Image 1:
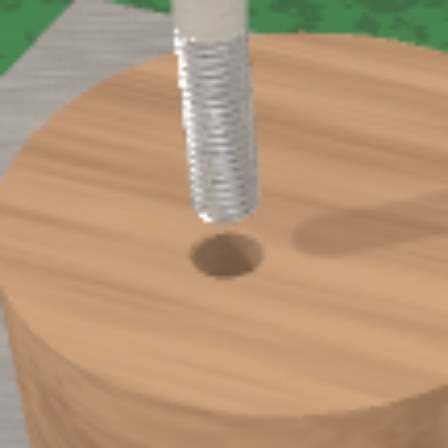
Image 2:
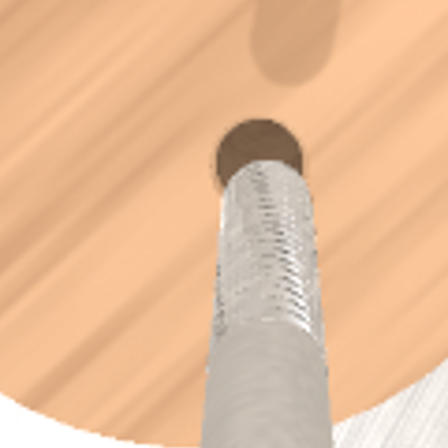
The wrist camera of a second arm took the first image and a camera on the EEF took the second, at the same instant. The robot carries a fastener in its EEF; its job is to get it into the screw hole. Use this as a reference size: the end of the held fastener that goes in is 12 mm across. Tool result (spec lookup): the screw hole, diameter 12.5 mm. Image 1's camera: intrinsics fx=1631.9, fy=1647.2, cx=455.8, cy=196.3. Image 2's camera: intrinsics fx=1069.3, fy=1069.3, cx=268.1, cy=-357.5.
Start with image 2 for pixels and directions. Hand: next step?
Move the fastener 1.2 mm left. Then slide it straight in.
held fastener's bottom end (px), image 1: (226, 204)
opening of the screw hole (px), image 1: (228, 252)
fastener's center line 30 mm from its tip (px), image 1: (214, 58)
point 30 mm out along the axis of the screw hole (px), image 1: (216, 114)
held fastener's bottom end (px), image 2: (267, 204)
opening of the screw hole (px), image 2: (259, 165)
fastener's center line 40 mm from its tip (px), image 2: (267, 402)
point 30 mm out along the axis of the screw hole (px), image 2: (257, 278)
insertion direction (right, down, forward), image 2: [0.00, 0.06, 1.00]
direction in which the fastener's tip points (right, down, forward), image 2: [0.00, 0.06, 1.00]
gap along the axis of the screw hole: 11.7 mm
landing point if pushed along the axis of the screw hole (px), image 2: (267, 166)
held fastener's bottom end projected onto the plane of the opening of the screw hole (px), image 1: (230, 255)

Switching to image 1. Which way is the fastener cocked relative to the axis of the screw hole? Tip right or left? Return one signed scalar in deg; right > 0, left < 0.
0

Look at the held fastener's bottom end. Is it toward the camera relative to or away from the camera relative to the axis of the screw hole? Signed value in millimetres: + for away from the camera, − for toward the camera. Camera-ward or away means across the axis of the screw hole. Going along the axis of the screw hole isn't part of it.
-1.1

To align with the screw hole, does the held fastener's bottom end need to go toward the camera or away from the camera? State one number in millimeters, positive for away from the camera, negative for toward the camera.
1.1
